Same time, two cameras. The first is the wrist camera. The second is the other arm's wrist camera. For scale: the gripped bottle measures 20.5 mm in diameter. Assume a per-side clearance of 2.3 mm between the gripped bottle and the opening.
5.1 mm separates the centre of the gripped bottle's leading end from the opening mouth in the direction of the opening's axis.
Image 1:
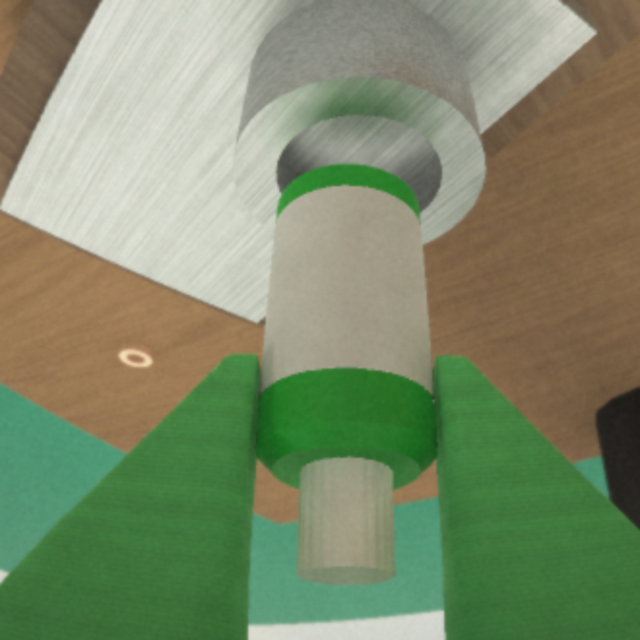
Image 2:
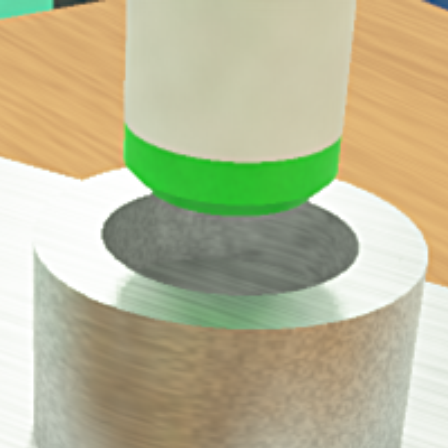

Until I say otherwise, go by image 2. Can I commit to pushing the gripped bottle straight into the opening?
Yes. It's lined up and straight, so slide it straight in.
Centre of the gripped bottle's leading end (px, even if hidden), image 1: (348, 204)
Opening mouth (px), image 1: (359, 178)
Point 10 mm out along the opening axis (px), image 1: (359, 229)
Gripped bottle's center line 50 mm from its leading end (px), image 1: (346, 552)
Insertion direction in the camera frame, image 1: [-0.01, -0.69, 0.72]
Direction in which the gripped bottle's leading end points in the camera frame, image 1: [-0.01, -0.69, 0.72]
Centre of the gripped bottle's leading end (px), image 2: (229, 181)
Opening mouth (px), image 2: (230, 236)
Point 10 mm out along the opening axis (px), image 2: (237, 138)
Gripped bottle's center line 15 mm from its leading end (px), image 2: (239, 25)
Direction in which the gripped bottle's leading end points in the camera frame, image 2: [-0.04, 0.82, 0.57]
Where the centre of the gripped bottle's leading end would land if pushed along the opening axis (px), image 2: (226, 230)
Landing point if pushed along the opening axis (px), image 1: (348, 179)

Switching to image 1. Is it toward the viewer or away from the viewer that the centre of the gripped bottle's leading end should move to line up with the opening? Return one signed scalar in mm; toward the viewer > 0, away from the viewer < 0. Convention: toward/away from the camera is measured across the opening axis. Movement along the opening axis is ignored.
0.2
